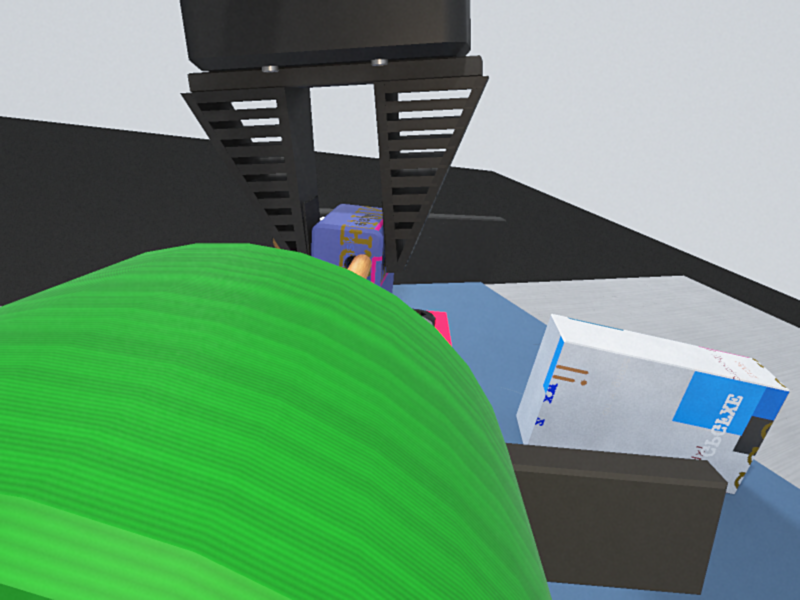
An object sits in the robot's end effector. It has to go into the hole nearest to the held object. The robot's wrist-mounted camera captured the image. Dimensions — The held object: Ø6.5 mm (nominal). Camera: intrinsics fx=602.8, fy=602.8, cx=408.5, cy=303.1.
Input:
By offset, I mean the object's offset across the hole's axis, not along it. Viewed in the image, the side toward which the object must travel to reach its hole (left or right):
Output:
Left
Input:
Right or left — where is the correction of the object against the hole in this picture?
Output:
Left
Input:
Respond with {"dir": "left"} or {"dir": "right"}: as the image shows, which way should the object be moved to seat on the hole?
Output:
{"dir": "left"}
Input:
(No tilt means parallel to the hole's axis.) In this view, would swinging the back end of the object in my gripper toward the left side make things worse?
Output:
No
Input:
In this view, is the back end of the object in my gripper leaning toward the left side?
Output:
No
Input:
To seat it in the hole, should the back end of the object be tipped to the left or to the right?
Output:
left
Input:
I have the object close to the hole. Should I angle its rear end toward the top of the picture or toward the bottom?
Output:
Bottom
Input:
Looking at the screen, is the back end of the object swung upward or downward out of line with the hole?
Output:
upward
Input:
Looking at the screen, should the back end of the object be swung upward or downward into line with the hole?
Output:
downward
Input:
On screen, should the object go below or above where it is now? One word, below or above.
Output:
below
